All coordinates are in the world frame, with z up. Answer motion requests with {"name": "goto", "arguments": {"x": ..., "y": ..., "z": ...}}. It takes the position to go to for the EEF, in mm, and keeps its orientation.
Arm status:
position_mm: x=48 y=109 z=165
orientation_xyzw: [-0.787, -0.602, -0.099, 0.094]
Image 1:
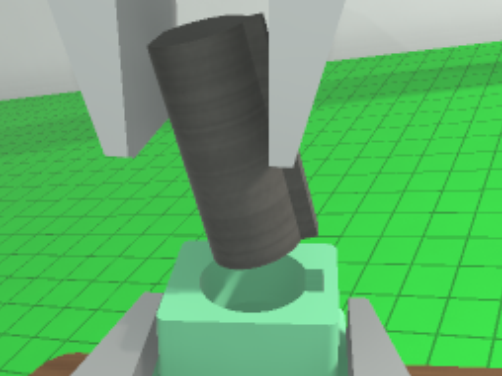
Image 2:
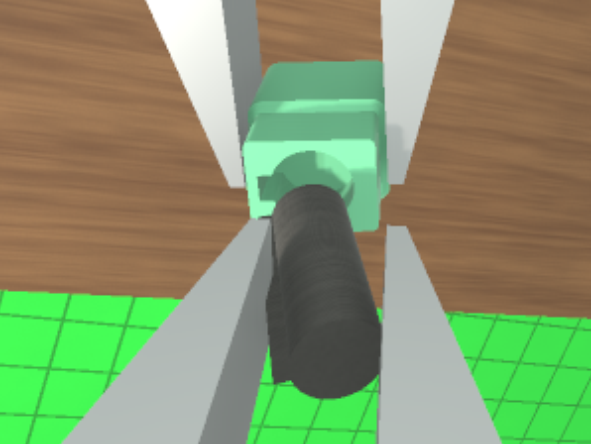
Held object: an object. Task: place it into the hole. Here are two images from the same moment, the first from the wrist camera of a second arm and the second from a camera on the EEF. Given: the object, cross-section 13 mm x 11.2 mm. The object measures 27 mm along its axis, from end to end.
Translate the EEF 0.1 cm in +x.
{"name": "goto", "arguments": {"x": 49, "y": 109, "z": 165}}
